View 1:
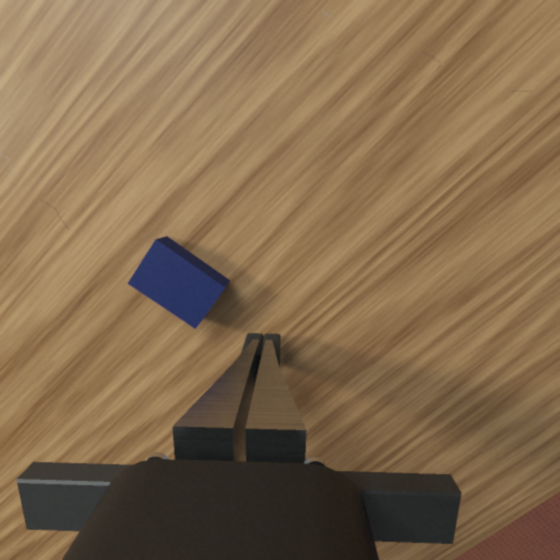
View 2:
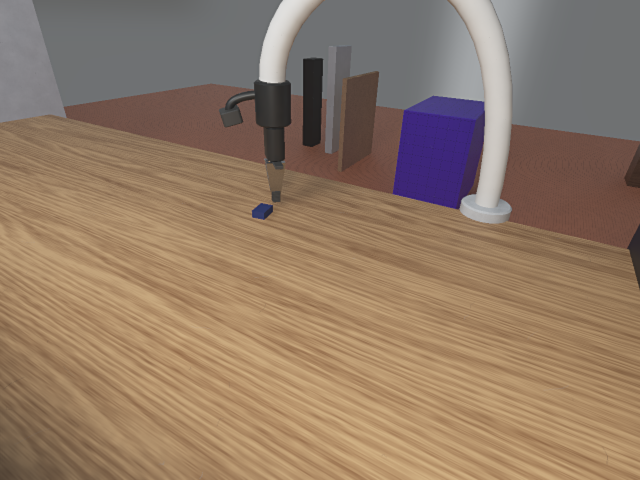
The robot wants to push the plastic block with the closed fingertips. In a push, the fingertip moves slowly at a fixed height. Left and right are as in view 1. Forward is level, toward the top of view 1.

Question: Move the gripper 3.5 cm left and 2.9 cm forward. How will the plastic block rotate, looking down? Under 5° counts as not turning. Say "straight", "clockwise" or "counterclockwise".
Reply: straight

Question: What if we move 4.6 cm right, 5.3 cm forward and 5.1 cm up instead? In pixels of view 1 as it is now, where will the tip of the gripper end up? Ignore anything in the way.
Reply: (409, 254)

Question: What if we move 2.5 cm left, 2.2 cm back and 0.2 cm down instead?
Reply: (214, 386)

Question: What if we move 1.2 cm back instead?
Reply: (263, 370)
